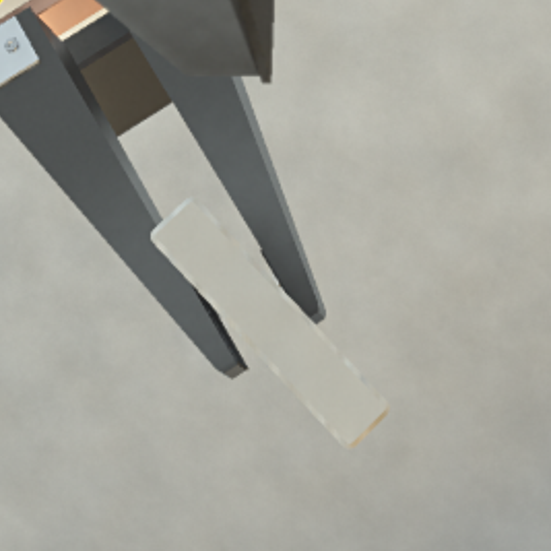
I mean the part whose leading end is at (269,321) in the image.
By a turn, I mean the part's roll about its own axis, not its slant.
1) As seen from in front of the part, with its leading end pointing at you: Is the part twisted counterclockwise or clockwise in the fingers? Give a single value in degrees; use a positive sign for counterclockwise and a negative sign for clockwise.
11
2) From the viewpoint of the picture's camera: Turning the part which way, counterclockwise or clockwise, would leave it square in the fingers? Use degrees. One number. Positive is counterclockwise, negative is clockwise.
-11
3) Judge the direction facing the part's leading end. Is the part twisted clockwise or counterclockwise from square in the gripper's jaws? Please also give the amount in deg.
Counterclockwise, 11°
